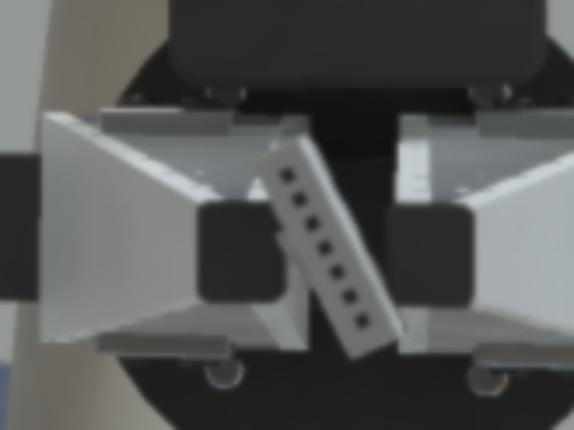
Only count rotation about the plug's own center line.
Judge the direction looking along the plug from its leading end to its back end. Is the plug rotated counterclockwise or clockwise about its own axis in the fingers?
Counterclockwise
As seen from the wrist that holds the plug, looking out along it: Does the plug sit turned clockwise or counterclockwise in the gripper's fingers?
Clockwise
